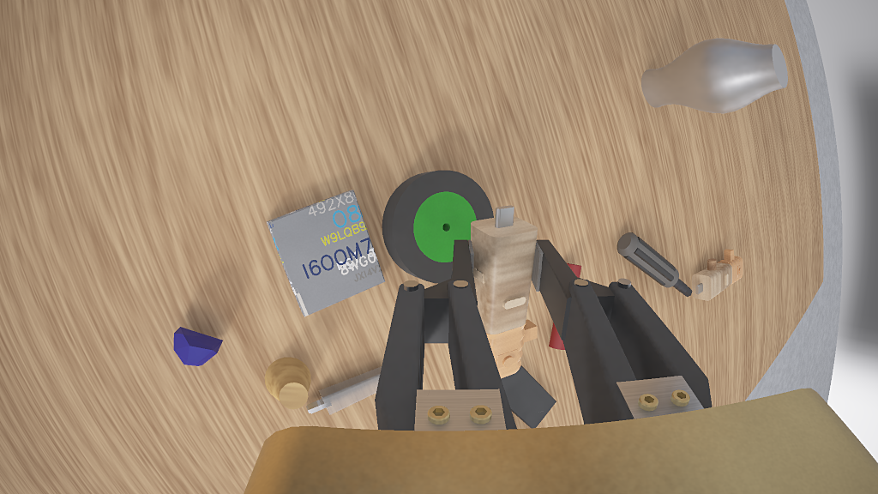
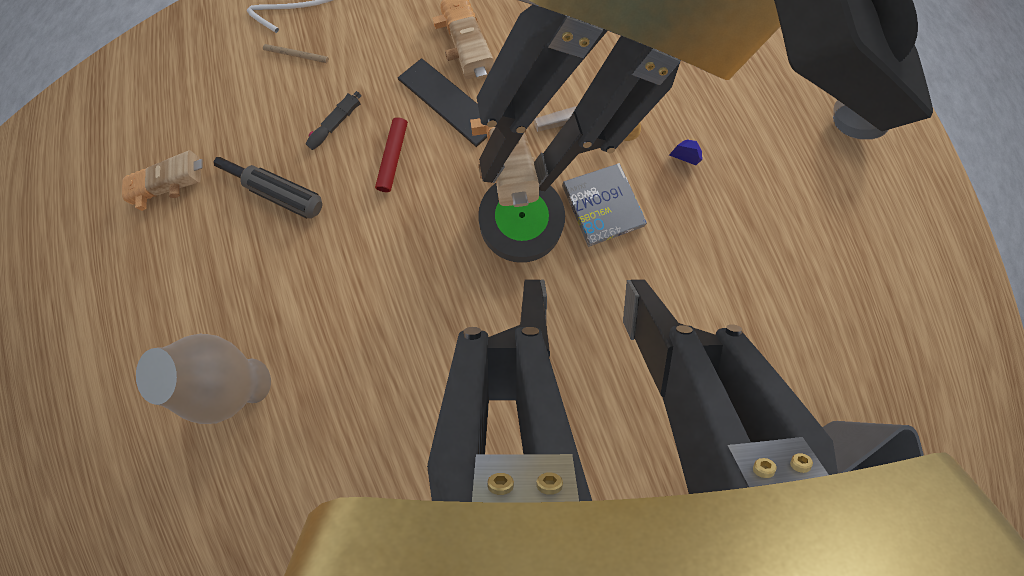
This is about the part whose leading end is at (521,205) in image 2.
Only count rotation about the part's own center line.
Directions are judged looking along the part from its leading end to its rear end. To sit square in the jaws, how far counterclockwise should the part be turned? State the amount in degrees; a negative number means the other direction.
-26.7

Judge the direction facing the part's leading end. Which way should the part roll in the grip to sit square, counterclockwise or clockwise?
clockwise

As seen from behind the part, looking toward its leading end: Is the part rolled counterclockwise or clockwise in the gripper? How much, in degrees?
26.7° clockwise

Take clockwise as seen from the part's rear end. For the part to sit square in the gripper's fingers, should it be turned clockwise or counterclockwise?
counterclockwise
